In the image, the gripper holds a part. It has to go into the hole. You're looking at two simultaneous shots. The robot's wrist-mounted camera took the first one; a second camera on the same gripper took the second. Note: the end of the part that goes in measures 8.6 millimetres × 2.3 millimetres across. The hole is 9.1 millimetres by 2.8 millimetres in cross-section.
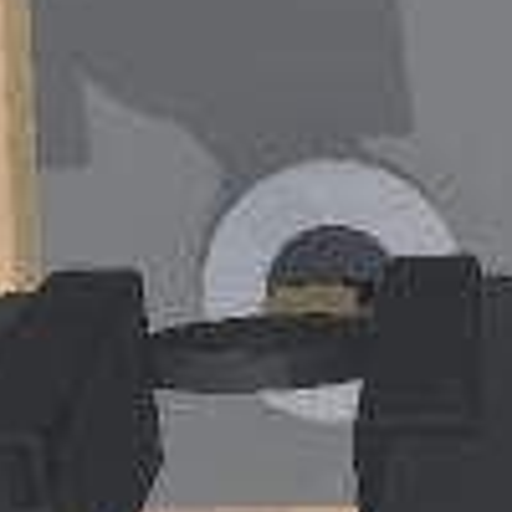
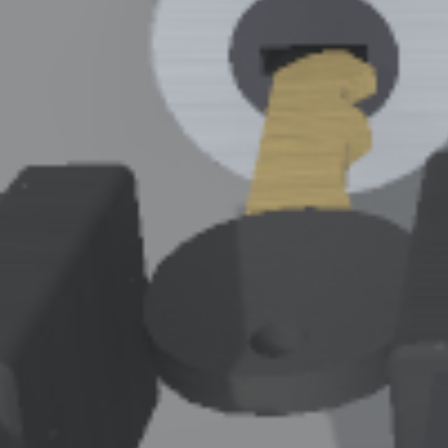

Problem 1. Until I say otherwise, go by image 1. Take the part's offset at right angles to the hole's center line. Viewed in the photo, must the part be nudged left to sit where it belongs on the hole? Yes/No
No

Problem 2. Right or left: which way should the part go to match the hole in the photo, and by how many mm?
Right, 1.5 mm
